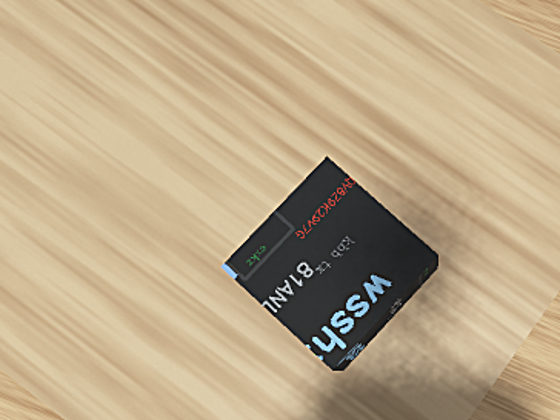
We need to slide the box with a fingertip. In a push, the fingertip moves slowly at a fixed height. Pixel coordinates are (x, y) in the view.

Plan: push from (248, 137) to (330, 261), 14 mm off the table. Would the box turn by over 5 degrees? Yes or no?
No
